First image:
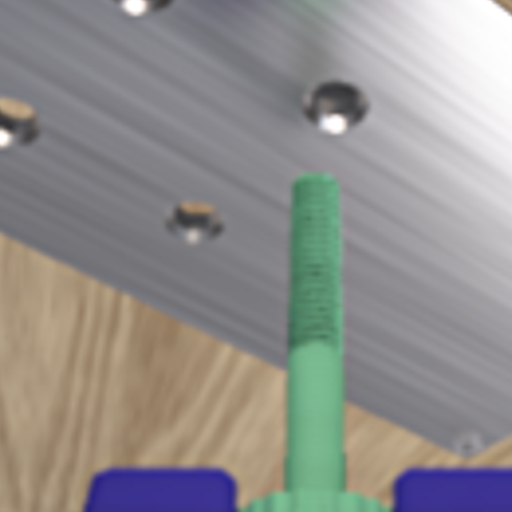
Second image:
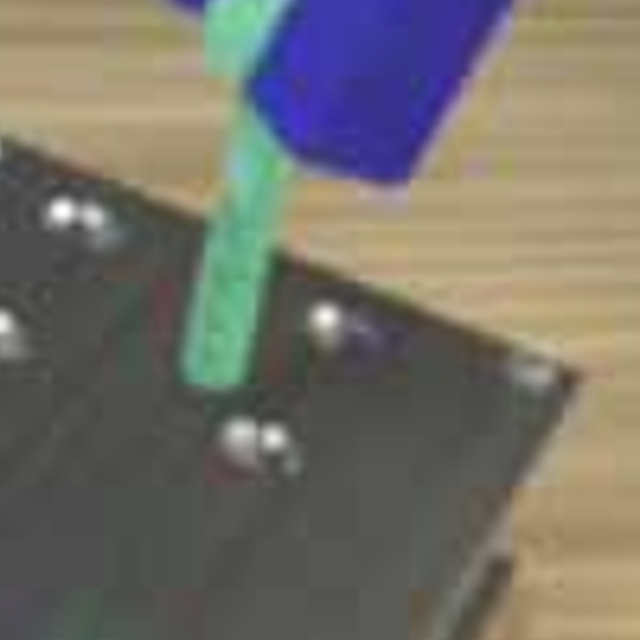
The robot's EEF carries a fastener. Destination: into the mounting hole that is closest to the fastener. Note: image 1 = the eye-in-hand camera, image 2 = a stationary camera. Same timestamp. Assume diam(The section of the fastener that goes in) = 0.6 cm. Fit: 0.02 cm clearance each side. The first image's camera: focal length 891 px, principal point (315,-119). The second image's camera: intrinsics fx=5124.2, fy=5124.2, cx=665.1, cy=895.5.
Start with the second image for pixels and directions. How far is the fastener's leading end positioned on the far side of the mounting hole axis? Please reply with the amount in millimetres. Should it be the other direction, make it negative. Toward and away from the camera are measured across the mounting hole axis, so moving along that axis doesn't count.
-1.2
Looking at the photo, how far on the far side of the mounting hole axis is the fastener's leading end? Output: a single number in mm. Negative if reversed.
-1.2
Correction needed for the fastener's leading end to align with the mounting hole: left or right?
right
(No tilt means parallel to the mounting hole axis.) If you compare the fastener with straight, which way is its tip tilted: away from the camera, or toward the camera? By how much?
Away from the camera, 3 degrees
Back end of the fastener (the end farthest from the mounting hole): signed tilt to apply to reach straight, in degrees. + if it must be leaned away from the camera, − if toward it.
3°
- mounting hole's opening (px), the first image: (335,106)
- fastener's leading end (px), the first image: (315,185)
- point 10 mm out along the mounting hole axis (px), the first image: (337,170)
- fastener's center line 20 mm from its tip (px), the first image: (315,354)
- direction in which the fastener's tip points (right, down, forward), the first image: [0.00, -0.60, 0.80]
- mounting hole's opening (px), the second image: (262,447)
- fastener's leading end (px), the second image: (212,372)
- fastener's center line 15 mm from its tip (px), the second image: (240,239)
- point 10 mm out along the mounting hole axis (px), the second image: (290,361)
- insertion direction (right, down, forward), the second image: [-0.31, 0.79, 0.53]
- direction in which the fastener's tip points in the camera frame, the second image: [-0.23, 0.78, 0.58]
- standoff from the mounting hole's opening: 6.9 mm
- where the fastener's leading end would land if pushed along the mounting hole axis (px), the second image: (194,431)
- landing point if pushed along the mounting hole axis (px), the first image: (315,142)
